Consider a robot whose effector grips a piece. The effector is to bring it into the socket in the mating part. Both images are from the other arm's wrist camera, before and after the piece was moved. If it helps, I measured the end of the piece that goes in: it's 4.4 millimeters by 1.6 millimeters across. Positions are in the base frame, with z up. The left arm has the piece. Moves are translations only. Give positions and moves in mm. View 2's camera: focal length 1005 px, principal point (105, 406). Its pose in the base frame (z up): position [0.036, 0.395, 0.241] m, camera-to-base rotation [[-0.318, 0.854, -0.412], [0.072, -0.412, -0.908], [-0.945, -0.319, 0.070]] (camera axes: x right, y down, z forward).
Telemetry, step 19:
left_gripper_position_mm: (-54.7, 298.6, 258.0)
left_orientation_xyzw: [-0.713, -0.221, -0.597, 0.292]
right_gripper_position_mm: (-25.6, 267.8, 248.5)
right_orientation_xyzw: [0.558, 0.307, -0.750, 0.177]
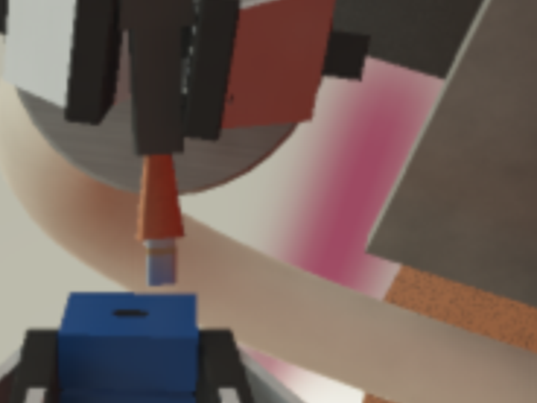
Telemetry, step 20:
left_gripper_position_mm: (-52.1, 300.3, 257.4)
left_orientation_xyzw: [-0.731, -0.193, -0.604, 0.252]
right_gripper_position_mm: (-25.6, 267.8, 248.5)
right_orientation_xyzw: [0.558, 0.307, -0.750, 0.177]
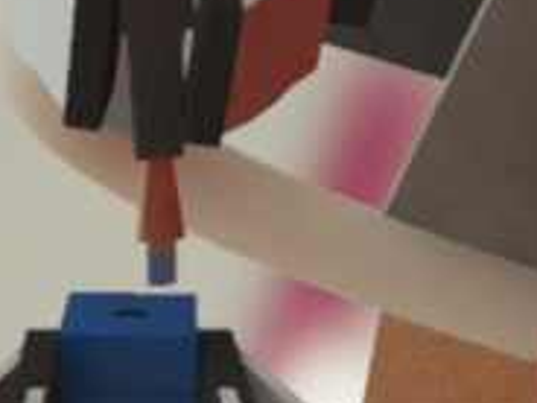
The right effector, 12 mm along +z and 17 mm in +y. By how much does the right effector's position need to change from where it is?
(0.0, 17.0, 12.0)
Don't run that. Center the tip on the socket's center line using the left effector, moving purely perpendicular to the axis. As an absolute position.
(-44.8, 304.6, 260.1)
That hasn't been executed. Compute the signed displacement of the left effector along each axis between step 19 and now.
(2.6, 1.7, -0.6)
